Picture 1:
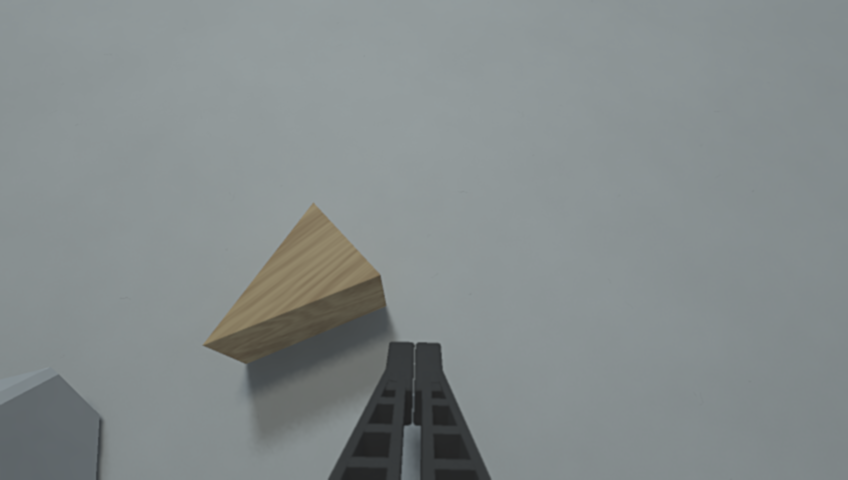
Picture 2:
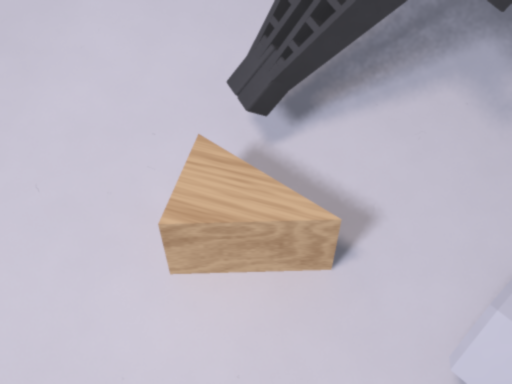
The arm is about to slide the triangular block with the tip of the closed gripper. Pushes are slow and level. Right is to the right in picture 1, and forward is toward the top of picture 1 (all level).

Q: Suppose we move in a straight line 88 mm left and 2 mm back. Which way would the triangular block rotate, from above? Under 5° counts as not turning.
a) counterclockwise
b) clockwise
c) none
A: c

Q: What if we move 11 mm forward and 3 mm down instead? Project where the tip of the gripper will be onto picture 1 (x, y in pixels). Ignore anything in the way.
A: [414, 331]

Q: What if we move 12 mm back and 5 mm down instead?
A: [414, 393]

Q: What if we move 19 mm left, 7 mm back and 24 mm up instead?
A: [352, 368]

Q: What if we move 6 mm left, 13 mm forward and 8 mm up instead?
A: [398, 317]

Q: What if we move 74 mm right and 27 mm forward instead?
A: [601, 290]

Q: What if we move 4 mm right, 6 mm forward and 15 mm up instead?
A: [427, 331]

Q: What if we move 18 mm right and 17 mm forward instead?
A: [460, 311]
